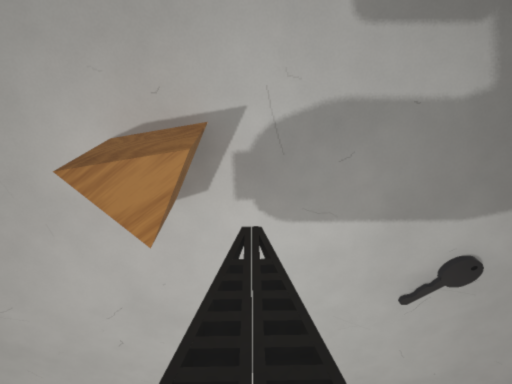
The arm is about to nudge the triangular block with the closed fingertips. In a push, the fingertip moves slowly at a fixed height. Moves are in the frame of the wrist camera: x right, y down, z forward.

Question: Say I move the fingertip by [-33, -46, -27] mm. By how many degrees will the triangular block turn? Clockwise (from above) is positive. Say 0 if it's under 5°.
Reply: -48

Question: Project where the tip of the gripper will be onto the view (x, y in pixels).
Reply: [161, 116]

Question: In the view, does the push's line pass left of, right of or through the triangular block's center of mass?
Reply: Right of it

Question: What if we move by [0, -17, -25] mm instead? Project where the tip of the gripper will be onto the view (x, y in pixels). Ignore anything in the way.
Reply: [250, 195]
